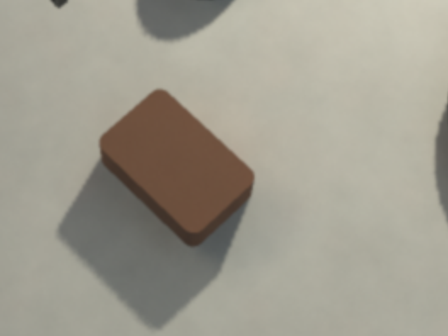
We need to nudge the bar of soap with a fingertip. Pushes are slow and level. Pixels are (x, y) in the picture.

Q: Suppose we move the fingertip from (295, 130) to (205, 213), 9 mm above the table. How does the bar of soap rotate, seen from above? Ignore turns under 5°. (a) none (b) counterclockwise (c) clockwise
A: c
